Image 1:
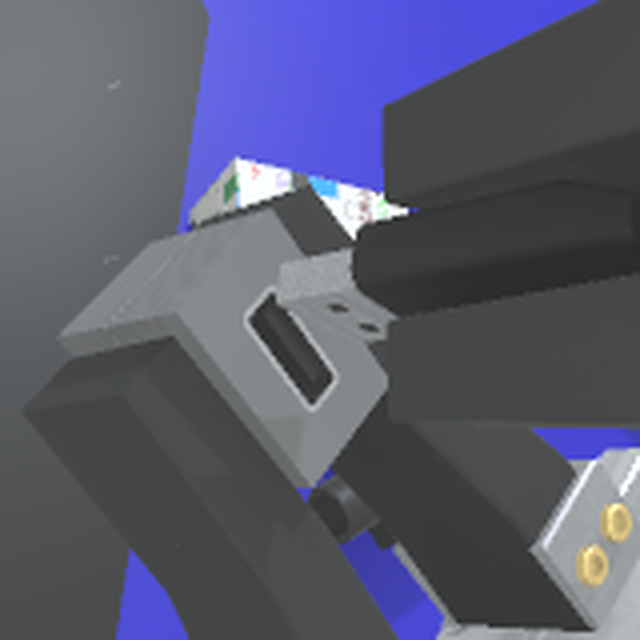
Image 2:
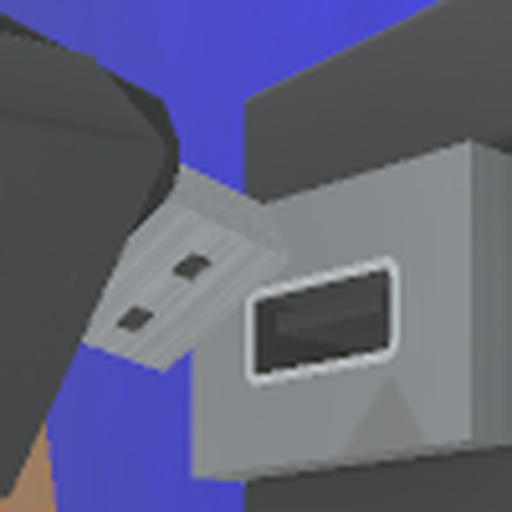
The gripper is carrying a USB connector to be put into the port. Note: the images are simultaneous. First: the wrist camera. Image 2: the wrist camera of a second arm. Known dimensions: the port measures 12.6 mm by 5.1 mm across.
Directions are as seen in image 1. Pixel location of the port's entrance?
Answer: (292, 350)
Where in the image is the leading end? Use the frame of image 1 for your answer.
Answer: (314, 305)
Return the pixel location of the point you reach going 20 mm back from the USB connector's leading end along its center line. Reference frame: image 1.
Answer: (472, 276)
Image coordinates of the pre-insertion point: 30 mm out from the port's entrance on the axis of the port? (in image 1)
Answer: (502, 316)
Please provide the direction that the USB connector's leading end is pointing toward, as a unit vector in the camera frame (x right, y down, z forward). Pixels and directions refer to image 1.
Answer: [-0.80, 0.06, 0.60]
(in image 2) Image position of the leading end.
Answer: (217, 292)
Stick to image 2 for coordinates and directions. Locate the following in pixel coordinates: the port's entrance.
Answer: (318, 324)
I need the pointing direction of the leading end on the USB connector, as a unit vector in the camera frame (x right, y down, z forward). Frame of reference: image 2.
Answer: [0.67, 0.12, 0.73]
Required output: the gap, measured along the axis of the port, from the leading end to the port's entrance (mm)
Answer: 5.4
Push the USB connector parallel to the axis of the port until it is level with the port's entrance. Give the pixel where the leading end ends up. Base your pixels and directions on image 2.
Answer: (277, 305)
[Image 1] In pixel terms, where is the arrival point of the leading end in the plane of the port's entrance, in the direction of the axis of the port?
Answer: (281, 312)
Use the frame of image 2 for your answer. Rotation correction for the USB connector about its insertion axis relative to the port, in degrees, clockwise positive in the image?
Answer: +29
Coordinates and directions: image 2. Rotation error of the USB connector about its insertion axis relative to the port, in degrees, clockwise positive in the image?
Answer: -29
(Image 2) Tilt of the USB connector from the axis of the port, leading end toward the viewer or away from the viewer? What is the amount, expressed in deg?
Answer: 2° away
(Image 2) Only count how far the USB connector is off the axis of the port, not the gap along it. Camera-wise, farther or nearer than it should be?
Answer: Farther
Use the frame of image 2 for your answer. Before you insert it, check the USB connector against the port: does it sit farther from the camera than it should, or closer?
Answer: Farther
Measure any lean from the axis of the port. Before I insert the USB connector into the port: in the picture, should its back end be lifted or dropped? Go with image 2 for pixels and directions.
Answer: Dropped
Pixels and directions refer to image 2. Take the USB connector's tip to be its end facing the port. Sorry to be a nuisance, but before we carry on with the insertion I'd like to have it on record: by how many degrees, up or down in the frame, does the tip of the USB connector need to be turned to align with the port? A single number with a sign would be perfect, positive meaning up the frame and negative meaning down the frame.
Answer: +8°
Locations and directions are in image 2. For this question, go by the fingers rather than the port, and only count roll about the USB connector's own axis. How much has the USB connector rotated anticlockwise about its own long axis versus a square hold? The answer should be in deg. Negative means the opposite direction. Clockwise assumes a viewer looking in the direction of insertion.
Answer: -16
